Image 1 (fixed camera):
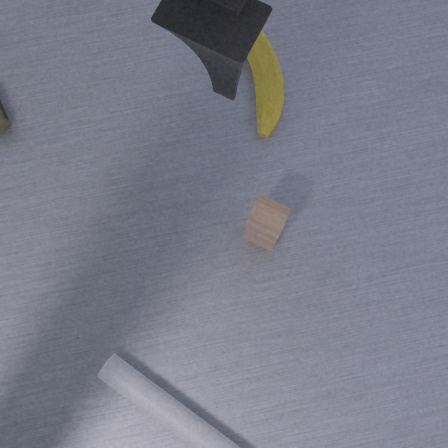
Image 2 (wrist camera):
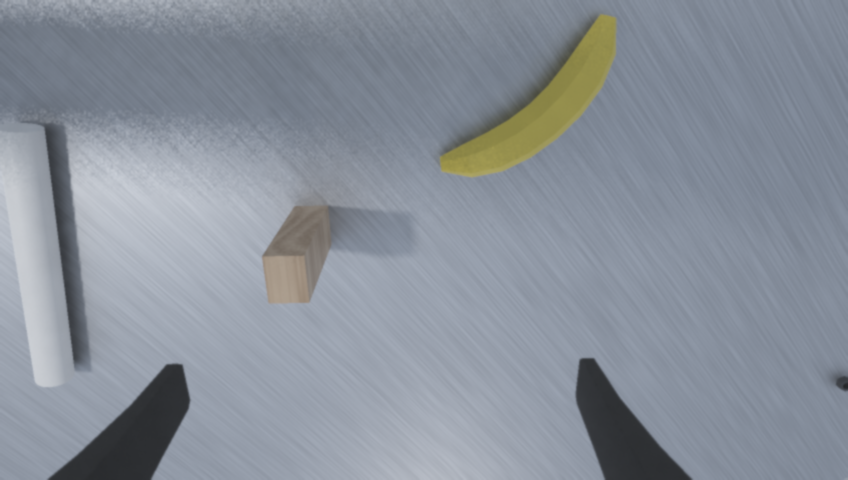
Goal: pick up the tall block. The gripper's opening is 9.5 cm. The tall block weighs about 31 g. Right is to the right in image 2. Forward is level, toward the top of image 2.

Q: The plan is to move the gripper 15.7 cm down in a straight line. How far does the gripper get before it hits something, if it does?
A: All the way
